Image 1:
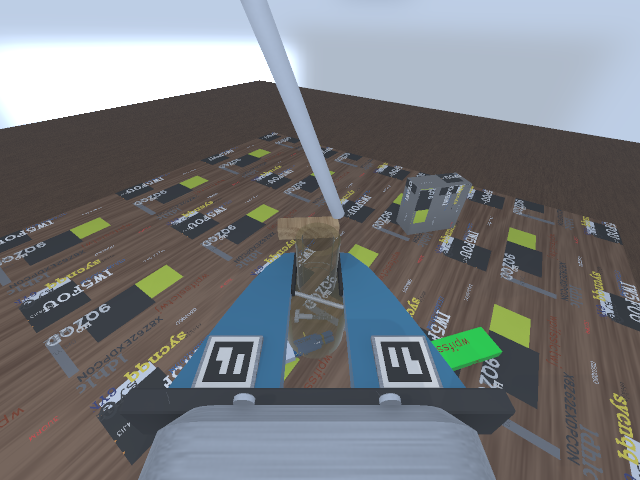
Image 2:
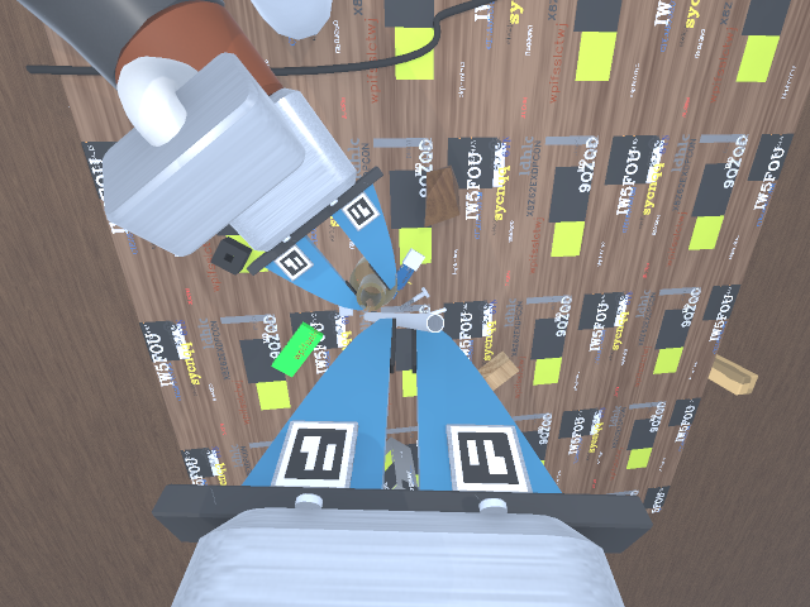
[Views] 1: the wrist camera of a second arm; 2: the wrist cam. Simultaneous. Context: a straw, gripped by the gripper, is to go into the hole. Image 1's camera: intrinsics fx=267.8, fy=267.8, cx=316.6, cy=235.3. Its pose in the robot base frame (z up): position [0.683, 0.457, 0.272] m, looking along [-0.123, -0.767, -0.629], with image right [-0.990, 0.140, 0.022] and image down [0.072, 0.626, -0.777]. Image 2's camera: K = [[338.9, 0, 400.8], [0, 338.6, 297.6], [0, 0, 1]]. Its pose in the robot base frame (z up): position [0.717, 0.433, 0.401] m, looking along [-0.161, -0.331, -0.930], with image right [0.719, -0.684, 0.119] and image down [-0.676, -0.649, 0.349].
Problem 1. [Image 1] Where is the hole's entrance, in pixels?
x=318, y=238

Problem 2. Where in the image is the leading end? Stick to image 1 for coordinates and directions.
x=338, y=214

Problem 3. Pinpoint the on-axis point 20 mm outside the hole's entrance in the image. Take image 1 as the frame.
x=319, y=198

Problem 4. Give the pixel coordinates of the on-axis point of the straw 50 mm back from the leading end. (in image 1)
x=288, y=88

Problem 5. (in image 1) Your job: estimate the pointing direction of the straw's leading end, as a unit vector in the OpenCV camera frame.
[0.31, 0.58, 0.76]

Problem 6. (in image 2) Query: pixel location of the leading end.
x=367, y=316

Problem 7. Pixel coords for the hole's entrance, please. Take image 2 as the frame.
x=370, y=296

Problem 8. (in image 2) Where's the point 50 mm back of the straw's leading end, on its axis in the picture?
x=384, y=318

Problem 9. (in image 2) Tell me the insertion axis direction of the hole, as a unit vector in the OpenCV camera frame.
[-0.04, -0.24, 0.97]

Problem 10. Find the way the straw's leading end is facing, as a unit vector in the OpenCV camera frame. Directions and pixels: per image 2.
[-0.25, 0.04, 0.97]

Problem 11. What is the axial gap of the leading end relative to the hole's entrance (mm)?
6 mm

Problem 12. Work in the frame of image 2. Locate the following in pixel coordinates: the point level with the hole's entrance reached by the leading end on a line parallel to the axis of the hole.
x=368, y=313

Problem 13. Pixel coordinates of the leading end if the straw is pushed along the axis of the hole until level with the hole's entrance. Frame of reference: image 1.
x=337, y=225

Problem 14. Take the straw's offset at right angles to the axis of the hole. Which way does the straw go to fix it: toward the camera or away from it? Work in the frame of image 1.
Toward the camera, 8 mm.

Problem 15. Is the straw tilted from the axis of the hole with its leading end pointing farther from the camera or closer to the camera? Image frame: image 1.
Farther

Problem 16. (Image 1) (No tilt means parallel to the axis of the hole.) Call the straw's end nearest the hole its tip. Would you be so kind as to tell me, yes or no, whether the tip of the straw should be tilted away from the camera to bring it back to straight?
No

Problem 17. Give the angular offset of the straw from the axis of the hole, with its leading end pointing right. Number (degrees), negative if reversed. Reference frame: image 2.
-8.6

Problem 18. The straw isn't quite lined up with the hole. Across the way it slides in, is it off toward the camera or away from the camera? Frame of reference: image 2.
away

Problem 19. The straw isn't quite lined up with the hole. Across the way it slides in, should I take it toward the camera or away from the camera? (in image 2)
toward
